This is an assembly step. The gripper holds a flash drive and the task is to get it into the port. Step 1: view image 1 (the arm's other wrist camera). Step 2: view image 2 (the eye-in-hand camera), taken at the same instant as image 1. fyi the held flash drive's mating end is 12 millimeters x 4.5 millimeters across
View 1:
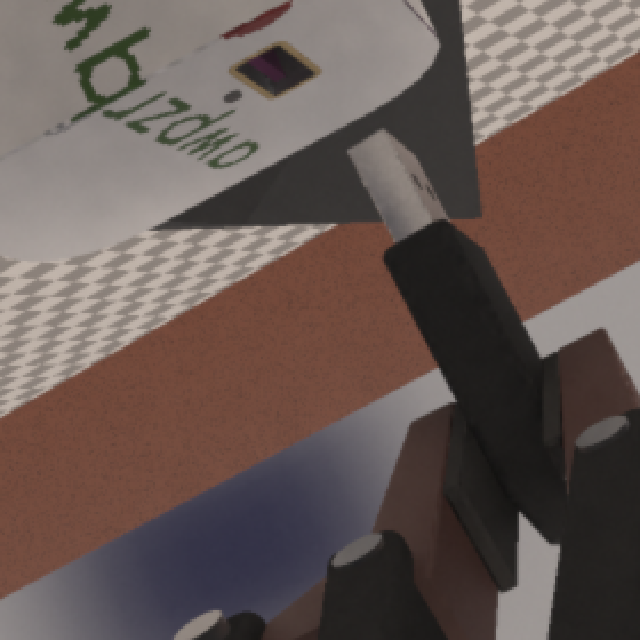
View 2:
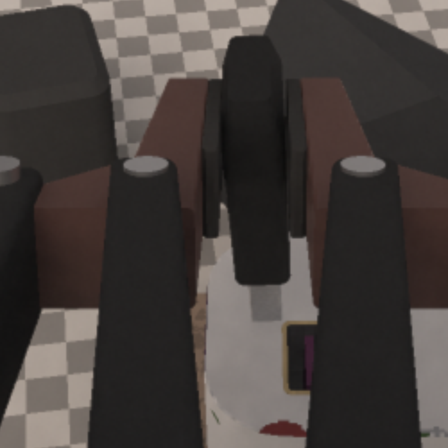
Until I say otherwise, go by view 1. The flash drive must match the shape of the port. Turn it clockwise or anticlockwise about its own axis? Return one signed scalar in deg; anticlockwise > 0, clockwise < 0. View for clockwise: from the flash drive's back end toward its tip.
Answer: 0
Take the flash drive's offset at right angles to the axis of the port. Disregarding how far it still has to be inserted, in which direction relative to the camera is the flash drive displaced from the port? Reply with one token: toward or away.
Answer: away
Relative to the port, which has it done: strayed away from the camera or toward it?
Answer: away
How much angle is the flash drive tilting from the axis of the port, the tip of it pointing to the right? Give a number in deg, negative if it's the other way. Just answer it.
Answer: -2
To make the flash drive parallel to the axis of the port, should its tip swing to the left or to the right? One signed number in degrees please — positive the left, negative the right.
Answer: -2
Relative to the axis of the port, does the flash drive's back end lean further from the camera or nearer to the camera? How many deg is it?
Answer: nearer, 4°
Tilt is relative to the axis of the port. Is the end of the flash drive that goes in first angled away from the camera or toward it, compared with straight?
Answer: away
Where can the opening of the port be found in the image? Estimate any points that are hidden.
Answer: (276, 71)
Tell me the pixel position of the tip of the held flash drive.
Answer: (381, 152)
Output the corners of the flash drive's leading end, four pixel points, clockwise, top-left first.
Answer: (345, 149), (383, 126), (415, 155), (380, 176)
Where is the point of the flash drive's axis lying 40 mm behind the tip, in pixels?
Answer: (556, 485)
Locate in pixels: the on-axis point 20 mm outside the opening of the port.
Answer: (355, 241)
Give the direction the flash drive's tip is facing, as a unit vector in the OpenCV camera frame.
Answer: [-0.46, -0.87, 0.16]
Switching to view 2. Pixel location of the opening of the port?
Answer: (304, 356)
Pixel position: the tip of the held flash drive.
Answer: (266, 289)
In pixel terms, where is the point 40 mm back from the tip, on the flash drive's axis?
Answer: (251, 98)
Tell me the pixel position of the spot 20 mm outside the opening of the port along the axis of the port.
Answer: (308, 270)
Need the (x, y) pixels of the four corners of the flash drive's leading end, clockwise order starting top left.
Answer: (251, 258), (280, 257), (282, 321), (251, 322)
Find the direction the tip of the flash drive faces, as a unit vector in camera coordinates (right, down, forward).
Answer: [0.05, 0.70, 0.72]
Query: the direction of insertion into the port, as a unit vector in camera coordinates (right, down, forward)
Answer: [0.00, 0.74, 0.67]
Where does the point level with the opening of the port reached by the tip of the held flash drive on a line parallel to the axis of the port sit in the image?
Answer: (266, 339)
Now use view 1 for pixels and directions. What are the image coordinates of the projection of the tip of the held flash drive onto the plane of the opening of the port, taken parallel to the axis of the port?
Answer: (334, 52)
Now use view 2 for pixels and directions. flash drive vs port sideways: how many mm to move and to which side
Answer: 6 mm, right
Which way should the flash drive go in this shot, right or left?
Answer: It should go right.
